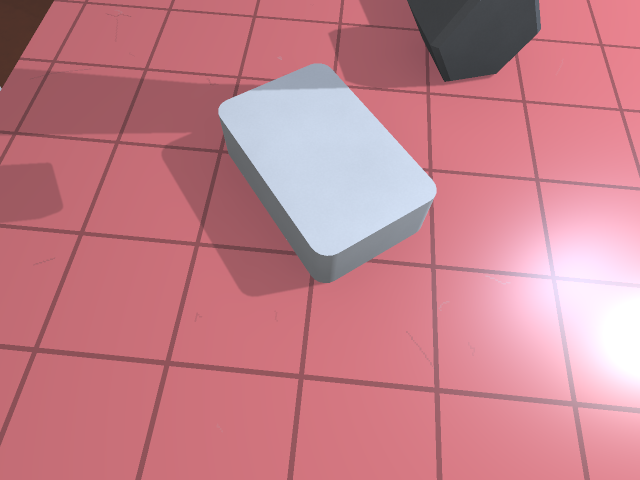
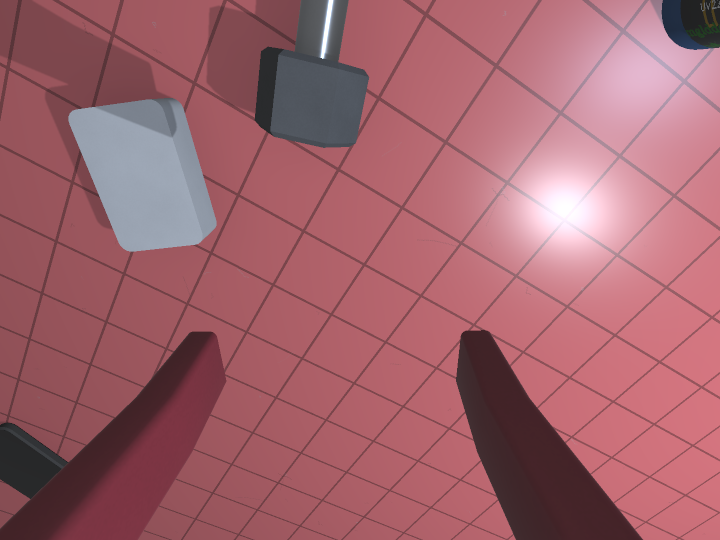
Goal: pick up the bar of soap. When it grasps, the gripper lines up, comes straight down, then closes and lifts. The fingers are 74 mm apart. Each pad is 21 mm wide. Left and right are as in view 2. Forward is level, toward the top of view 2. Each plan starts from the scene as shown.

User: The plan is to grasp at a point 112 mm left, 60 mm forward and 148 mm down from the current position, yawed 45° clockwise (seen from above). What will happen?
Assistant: It slips out as the fingers close.

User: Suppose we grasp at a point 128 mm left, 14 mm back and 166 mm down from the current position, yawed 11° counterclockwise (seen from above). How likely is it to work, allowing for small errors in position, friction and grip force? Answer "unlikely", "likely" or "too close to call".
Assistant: likely

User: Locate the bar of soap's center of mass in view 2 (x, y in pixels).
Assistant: (150, 177)

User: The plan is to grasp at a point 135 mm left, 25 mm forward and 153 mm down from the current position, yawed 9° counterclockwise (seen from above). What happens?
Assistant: It's held firmly, and lifts cleanly.

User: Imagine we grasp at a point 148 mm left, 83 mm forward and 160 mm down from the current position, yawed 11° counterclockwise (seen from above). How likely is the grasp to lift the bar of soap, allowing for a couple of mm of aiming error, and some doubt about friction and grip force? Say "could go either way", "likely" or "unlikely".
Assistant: unlikely

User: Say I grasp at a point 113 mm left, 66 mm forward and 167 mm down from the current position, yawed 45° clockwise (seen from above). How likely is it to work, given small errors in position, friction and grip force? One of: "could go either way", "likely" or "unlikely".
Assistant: unlikely
